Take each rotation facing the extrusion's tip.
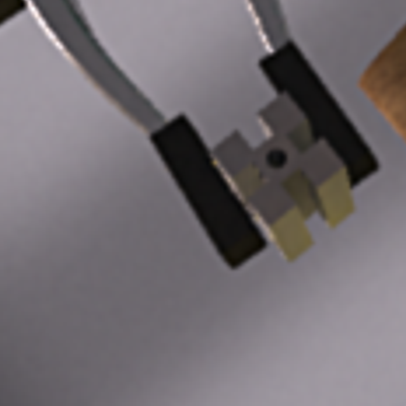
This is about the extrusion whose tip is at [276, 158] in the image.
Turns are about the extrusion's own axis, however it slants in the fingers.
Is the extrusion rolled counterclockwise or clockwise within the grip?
Counterclockwise

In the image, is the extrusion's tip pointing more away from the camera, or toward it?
Toward

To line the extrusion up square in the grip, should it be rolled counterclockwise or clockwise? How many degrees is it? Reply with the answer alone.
4.8° clockwise
